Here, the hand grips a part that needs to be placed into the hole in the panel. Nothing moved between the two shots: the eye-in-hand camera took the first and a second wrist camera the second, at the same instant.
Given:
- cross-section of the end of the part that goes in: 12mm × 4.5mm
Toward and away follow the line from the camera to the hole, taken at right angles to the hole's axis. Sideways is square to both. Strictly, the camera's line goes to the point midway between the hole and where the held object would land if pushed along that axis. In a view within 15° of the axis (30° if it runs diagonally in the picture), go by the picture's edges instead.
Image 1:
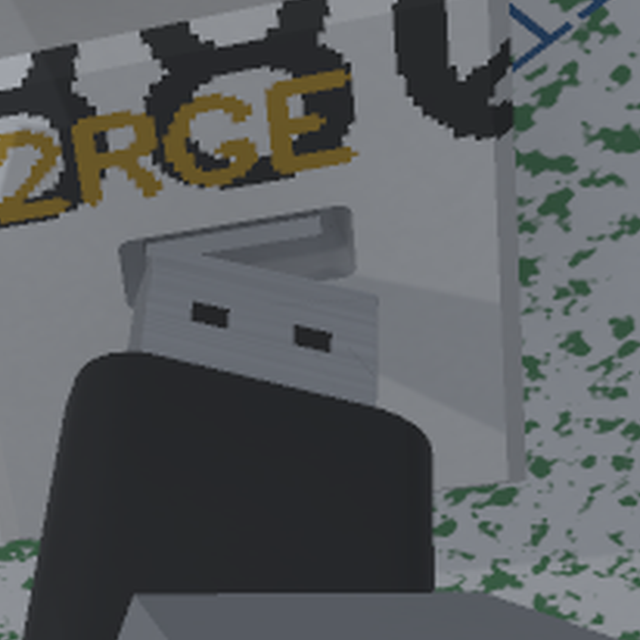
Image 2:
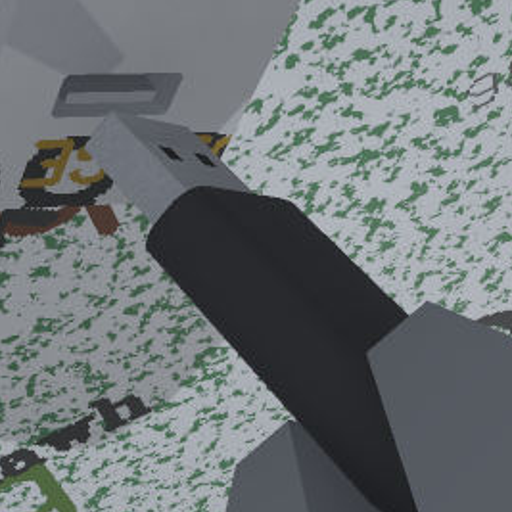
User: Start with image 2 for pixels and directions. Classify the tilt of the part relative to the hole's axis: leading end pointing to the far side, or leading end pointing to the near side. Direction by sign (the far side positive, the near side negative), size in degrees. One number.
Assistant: -8.4
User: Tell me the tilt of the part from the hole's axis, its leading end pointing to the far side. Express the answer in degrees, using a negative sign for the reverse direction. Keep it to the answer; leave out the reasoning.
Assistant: -8.4
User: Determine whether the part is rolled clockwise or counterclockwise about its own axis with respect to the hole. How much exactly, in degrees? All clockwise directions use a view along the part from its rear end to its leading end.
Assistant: 20.9° clockwise
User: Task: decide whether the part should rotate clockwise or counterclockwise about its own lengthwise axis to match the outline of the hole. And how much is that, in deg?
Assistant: 20.9° counterclockwise
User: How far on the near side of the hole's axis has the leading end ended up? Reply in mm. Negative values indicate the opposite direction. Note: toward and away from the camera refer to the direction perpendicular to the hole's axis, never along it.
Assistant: -0.5
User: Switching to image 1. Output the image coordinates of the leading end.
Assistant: (253, 296)
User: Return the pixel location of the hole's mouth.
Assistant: (236, 258)
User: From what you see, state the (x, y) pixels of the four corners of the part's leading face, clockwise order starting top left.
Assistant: (155, 242), (380, 292), (352, 351), (134, 301)
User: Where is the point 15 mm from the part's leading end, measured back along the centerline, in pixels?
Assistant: (238, 465)
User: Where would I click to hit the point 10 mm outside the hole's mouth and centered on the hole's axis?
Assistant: (267, 358)
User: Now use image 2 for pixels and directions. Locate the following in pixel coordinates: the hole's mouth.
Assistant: (117, 95)
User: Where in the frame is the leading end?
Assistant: (135, 136)
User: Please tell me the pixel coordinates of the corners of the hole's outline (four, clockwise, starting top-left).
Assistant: (65, 74), (185, 72), (165, 114), (49, 117)
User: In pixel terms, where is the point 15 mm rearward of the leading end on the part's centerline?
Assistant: (240, 245)
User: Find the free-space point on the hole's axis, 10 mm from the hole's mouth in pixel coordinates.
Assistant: (162, 163)
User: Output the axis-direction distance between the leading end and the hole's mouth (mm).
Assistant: 5.2
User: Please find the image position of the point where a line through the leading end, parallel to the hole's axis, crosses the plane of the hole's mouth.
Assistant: (112, 101)
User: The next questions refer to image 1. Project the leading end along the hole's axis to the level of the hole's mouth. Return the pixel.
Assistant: (237, 247)
